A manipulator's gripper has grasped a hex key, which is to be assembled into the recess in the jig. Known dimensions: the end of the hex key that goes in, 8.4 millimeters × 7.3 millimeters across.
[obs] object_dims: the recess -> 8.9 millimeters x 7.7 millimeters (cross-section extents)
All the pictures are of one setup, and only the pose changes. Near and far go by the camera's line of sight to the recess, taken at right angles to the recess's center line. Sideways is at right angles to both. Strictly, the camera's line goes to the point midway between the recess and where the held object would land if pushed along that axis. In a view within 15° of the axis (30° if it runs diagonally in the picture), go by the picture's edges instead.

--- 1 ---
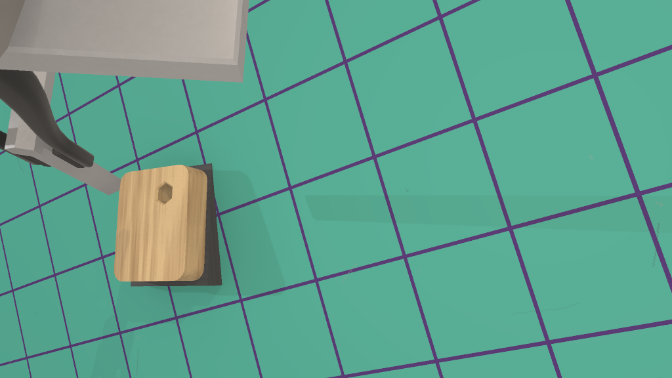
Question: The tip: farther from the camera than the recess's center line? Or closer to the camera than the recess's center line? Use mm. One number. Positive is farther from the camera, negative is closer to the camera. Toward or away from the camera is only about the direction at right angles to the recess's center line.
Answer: 4.1
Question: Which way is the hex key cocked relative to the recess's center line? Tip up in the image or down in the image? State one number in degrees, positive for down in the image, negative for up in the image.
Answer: 8
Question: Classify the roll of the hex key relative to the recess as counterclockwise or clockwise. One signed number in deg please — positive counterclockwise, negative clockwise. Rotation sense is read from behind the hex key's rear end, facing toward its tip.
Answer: -2
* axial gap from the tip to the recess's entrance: 22.6 mm

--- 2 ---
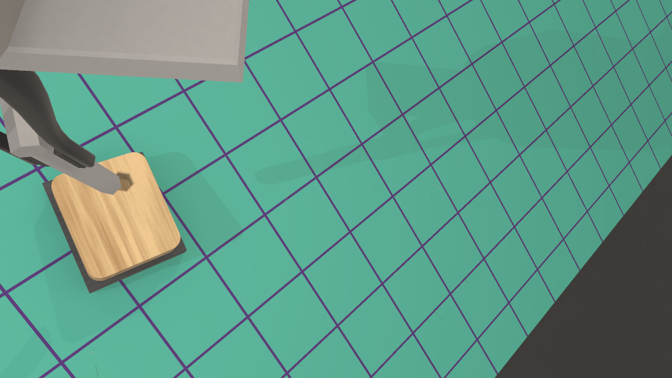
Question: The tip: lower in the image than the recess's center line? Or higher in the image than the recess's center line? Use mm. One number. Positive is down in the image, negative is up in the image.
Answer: 10.0
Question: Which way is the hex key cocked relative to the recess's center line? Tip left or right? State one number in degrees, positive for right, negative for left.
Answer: 21
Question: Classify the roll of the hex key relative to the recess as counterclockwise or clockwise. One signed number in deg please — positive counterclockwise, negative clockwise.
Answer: -9
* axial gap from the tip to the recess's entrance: 28.3 mm

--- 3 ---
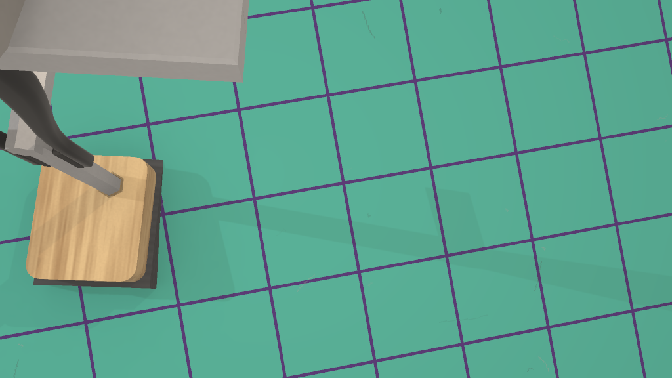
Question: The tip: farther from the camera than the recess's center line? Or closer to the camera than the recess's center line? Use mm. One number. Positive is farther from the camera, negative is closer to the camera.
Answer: 0.0
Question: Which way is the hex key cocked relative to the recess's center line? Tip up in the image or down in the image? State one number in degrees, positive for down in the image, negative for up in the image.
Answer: 0
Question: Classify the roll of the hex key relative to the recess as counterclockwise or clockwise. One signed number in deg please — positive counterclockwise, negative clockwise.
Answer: 0
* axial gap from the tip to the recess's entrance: 0.1 mm

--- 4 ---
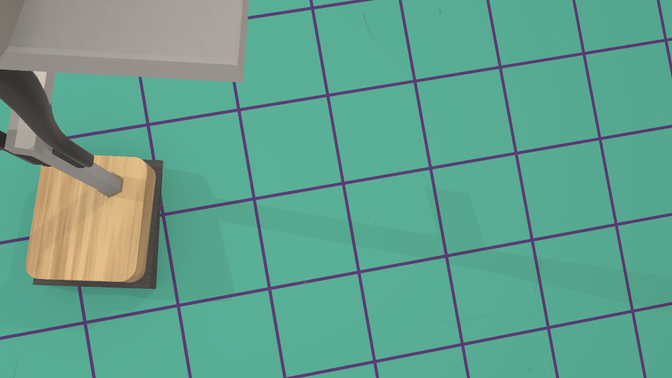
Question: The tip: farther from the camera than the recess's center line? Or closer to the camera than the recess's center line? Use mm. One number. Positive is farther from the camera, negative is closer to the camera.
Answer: -0.2
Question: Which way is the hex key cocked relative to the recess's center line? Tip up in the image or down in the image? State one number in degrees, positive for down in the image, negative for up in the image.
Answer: 0
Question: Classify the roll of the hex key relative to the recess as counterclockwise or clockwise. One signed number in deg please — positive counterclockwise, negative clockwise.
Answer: 0
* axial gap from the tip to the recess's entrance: 0.2 mm
